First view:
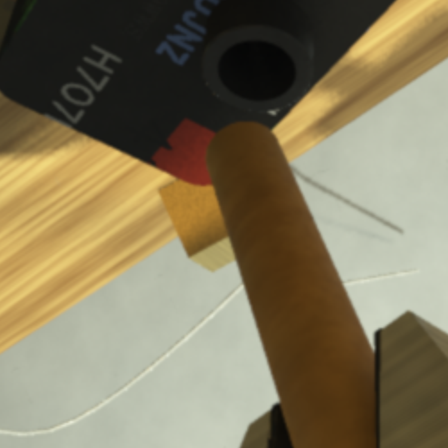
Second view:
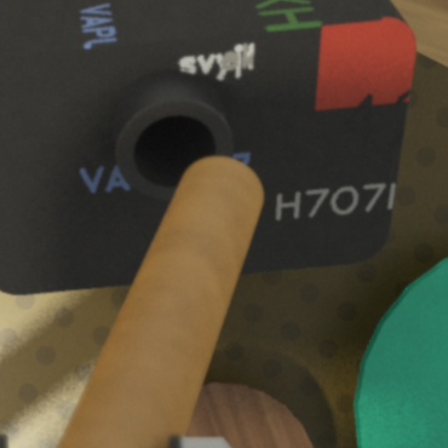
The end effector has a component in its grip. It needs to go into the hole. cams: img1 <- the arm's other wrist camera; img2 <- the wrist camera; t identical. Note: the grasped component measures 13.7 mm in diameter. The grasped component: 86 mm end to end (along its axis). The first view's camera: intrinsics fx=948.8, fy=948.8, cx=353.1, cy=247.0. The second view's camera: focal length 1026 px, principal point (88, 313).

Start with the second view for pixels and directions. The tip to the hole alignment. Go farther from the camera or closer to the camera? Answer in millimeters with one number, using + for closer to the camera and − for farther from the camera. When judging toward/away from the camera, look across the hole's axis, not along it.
-0.3

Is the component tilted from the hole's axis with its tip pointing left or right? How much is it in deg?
20.0° right

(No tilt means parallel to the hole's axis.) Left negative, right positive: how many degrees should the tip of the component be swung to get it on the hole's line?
-20.0°

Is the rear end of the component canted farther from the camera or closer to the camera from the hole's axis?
Closer

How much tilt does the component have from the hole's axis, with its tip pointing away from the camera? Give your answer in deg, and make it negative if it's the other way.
+7.6
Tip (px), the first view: (243, 155)
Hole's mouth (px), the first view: (257, 71)
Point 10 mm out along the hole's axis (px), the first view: (254, 108)
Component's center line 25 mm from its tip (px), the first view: (272, 231)
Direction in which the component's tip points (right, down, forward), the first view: [-0.27, -0.55, 0.79]
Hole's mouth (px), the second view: (174, 152)
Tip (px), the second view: (221, 193)
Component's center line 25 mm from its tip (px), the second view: (186, 282)
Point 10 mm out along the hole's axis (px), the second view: (182, 183)
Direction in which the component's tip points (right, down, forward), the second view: [0.30, -0.60, 0.74]
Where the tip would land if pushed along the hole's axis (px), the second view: (205, 141)
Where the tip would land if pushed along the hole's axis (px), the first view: (248, 93)

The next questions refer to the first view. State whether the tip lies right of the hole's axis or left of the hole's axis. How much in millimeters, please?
1.3 mm left
